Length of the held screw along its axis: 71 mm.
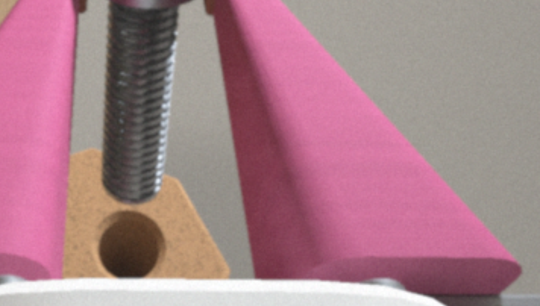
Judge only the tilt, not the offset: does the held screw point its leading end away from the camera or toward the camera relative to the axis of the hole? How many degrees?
Toward, 8°
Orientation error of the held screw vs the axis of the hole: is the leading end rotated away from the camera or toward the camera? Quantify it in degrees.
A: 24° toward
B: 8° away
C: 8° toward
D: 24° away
C
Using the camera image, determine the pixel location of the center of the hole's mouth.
[128, 245]
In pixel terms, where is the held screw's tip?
[131, 181]
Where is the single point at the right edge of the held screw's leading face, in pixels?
[159, 184]
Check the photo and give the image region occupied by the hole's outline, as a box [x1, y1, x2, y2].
[98, 216, 159, 277]
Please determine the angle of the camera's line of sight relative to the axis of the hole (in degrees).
30°
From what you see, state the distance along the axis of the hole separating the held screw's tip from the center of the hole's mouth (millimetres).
29.4 mm
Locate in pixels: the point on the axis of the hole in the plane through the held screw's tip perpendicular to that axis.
[134, 179]
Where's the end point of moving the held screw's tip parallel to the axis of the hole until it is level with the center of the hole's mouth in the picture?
[126, 246]
